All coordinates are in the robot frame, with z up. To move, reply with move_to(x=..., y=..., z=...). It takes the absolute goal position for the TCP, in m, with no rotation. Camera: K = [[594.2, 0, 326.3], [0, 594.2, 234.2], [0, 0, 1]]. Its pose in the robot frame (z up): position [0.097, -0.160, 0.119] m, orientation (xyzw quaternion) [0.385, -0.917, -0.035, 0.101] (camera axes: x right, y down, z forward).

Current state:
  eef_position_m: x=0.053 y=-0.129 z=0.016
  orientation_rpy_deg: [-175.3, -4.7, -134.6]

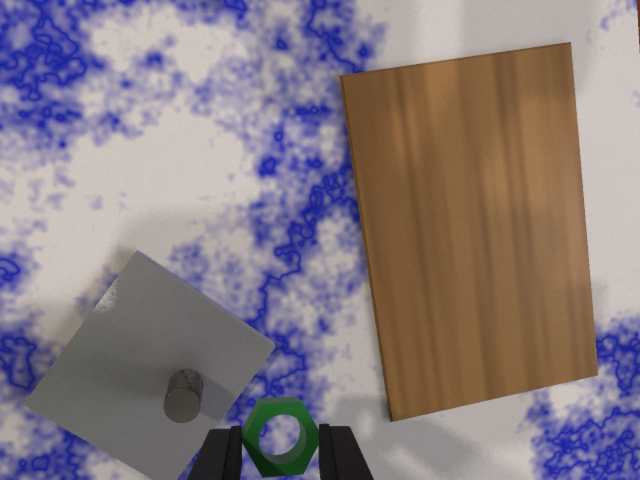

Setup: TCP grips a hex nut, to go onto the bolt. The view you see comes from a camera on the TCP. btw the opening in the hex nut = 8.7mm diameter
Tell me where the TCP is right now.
x=0.053 y=-0.129 z=0.016
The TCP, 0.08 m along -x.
move_to(x=-0.027, y=-0.129, z=0.016)
